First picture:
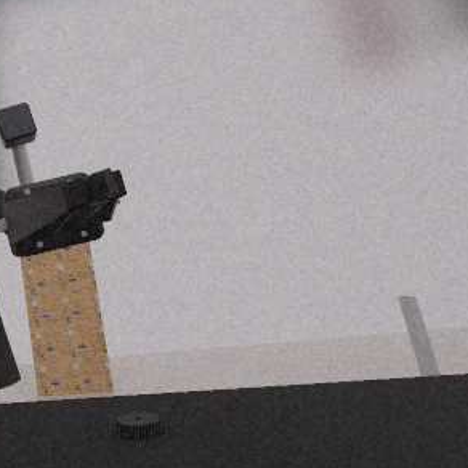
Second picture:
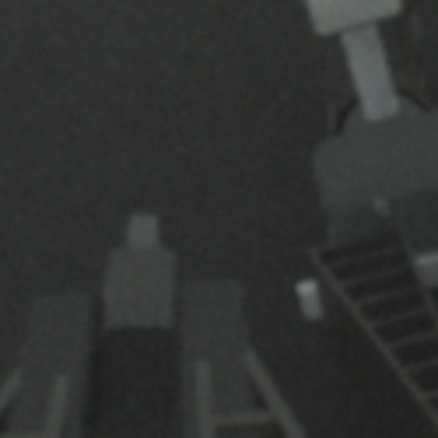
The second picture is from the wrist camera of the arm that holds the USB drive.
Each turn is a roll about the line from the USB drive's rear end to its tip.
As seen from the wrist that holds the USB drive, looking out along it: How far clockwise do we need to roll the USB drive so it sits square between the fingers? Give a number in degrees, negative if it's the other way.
-5

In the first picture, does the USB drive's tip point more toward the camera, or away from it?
Toward
